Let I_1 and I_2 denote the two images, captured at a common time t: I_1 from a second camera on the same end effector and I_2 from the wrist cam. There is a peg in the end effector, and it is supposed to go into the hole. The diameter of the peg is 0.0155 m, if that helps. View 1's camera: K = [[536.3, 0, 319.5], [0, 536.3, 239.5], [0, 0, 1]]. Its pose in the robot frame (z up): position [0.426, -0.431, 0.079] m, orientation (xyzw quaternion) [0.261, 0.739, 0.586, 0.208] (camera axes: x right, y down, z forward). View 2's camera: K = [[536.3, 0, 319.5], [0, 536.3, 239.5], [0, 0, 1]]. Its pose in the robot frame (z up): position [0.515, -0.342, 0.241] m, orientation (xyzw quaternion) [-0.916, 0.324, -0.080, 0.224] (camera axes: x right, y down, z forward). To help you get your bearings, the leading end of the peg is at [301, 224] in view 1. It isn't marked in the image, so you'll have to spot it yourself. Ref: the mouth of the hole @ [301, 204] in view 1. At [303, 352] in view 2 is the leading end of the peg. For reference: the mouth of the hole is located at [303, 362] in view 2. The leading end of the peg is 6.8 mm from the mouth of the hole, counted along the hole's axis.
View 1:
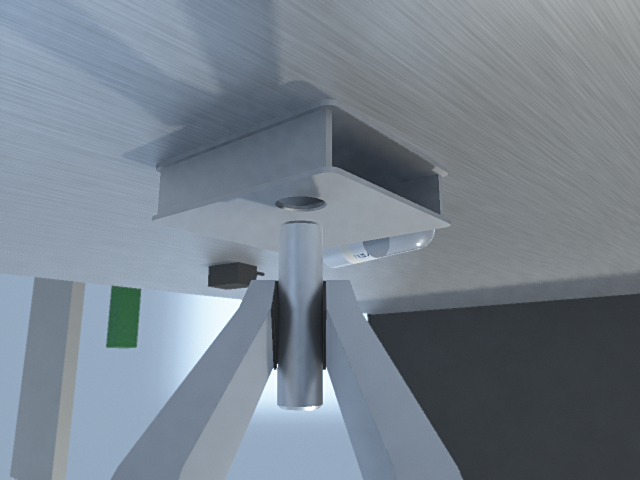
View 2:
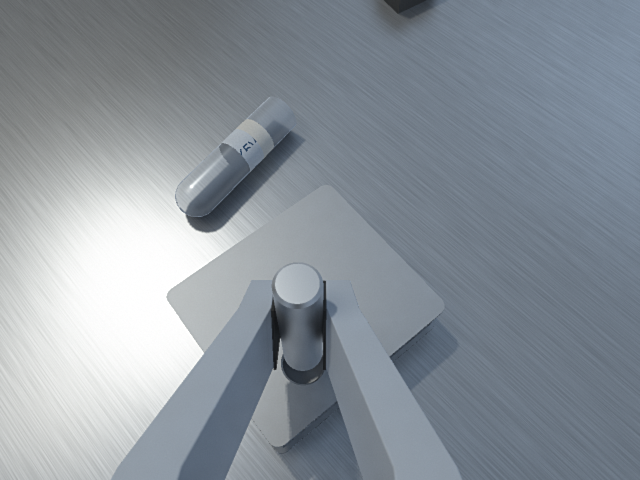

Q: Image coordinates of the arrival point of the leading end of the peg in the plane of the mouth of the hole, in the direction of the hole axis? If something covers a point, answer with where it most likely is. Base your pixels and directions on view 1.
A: [301, 206]

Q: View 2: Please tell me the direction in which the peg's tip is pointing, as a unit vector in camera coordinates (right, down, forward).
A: [0.00, 0.51, 0.86]

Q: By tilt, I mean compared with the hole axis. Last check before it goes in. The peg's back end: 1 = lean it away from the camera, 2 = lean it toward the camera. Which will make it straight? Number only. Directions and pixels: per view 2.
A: 2

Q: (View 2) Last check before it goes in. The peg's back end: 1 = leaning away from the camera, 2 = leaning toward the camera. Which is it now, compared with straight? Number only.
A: 1

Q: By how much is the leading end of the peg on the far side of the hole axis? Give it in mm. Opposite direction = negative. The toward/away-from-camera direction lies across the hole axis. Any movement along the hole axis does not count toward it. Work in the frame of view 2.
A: 2.2

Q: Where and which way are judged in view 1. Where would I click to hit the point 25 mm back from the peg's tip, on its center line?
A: [300, 295]

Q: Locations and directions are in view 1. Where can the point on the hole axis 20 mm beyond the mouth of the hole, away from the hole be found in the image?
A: [300, 259]

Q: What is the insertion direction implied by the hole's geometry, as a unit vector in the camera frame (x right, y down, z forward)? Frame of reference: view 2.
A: [0.00, 0.46, 0.89]

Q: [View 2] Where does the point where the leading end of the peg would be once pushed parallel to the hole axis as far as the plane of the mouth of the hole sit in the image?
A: [303, 357]

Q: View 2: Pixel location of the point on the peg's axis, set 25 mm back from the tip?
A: [301, 329]

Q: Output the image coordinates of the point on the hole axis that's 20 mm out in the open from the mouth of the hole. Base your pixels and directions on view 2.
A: [302, 348]
